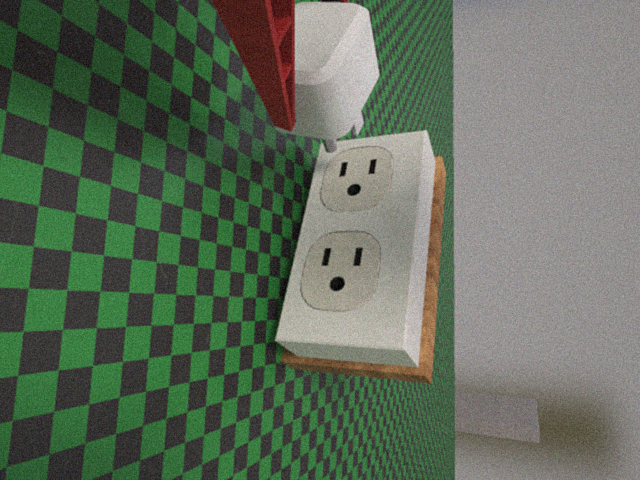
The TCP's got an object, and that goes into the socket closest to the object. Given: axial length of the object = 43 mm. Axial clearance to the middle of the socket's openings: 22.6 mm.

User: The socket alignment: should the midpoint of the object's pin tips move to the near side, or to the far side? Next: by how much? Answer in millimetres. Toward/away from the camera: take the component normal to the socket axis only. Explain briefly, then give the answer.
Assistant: Tip at (338, 137), socket at (356, 178)
Gap along the axis ≈ 22.6 mm
Pushed straight in, it lands at (356, 173)
Its miss has a component of 3.3 px to the far side
Scale that way ≈ 1.82 px/mm
Offset = 3.3 / 1.82 = 1.8 mm
Final answer: near side, 1.8 mm
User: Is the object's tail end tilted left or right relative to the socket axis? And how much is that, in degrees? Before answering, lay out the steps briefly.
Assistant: Tip at (338, 137)
30 mm back along its center line: (318, 70)
If it were straight, that would be at (306, 75)
The difference has a component of 12.4 px right
At about 3.18 px/mm, that's 12.4 / 3.18 = 3.9 mm
Its tail end leans asin(3.9 / 30) = 7° that way, so its tip points left
Final answer: right, 7°
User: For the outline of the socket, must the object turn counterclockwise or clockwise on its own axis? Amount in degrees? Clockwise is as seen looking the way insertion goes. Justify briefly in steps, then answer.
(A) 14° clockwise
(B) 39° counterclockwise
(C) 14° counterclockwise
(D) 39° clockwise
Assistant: Across its tip, its midline runs from (321, 134) to (355, 140)
Matched to the socket, that would run from (319, 138) to (356, 136)
So it's rolled about 14° clockwise
Final answer: C
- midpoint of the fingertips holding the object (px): (310, 74)
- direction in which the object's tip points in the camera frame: [0.24, 0.52, 0.82]
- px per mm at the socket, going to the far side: 1.8
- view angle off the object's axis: 46°
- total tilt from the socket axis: 8°
